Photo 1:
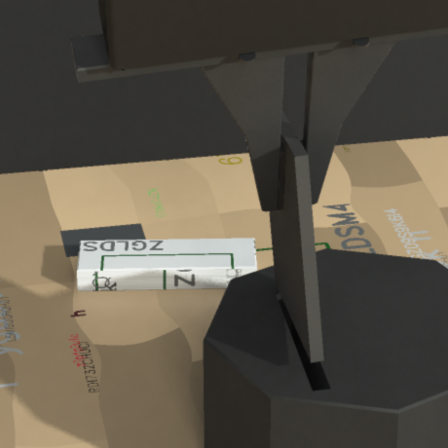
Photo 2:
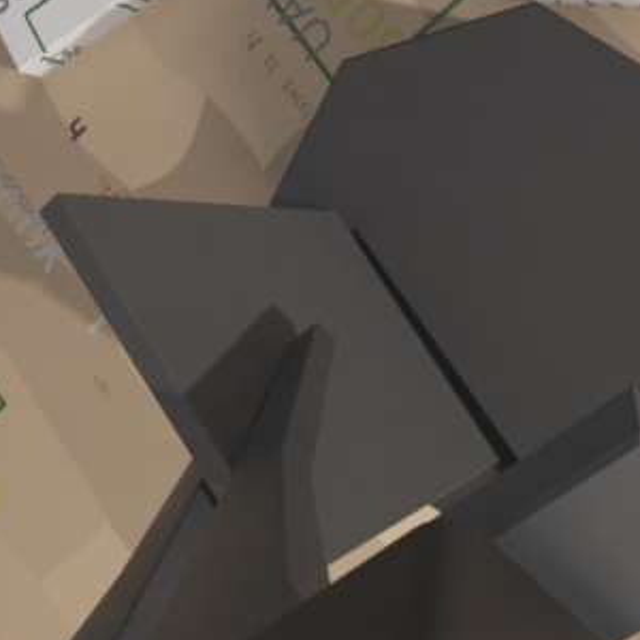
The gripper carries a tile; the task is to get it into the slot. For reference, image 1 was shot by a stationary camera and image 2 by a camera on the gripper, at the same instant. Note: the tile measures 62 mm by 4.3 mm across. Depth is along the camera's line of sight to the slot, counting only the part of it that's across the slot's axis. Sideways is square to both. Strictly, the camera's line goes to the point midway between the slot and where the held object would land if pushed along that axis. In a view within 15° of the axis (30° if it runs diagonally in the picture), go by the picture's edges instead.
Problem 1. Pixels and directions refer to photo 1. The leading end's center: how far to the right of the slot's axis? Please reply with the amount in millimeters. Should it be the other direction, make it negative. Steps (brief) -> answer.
Leading end at (298, 320), slot at (301, 338)
Gap along the axis ≈ 3.9 mm
Pushed straight in, it lands at (298, 329)
Its miss has a component of 3.6 px to the left
Scale that way ≈ 2.92 px/mm
Offset = 3.6 / 2.92 = 1.2 mm
=> -1.2
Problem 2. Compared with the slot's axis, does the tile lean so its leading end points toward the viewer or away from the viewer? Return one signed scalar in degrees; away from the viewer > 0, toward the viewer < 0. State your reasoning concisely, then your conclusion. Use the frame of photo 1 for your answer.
Leading end at (298, 320)
50 mm back along its center line: (287, 186)
If it were straight, that would be at (300, 191)
The difference has a component of 4.9 px away from the viewer
At about 1.4 px/mm, that's 4.9 / 1.4 = 3.5 mm
Its tail end leans asin(3.5 / 50) = 4° that way, so its leading end points toward the viewer
=> -4
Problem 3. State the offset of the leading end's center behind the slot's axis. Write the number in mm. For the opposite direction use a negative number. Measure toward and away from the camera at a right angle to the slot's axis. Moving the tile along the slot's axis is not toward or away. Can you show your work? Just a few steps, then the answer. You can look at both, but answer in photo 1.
Photo 1: leading end at (298, 320), slot at (301, 338)
Photo 2: leading end at (409, 340), slot at (431, 359)
Let g be the gap along the axis, d the offset away from photo 1's camera, and s the offset to the right in photo 1
s ≈ -1.2 mm
In photo 1 it looks 6.2 mm out along the axis: 0.85 g + 0.53 d = 6.2
In photo 2 it looks -5.5 mm across the axis (down is positive): -1.0 d + 0.02 s = -5.5
Solving: g = 3.9 mm, d = 5.5 mm
=> 5.5
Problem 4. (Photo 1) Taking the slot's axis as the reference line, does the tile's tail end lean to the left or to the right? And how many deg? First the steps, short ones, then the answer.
Leading end at (298, 320)
50 mm back along its center line: (287, 186)
If it were straight, that would be at (300, 191)
The difference has a component of 13.5 px to the left
At about 3.03 px/mm, that's 13.5 / 3.03 = 4.5 mm
Its tail end leans asin(4.5 / 50) = 5° that way, so its leading end points to the right
=> Left, 5°
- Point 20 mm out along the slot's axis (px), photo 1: (302, 288)
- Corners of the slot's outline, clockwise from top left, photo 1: (274, 292), (292, 290), (331, 389), (312, 391)
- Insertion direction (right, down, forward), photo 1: [-0.04, 0.88, 0.47]
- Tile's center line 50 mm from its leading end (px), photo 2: (267, 370)
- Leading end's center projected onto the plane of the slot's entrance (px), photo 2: (415, 337)
